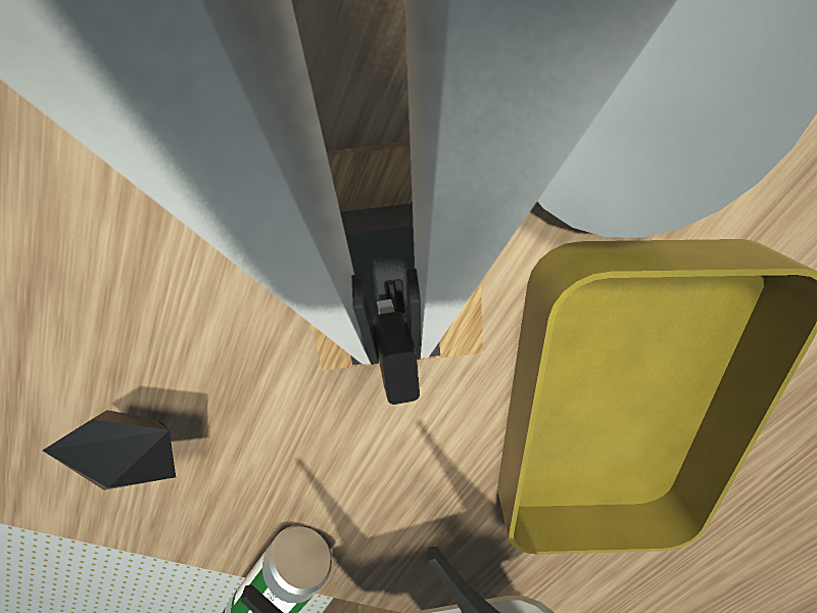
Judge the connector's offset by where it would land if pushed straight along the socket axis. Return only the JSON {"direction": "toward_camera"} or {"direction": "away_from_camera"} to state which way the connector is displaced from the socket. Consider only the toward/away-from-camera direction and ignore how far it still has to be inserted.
{"direction": "away_from_camera"}
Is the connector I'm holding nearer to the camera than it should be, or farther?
It's farther than it should be.
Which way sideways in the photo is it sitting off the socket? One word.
left
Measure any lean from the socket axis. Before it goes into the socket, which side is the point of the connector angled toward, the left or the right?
It's angled toward the left.
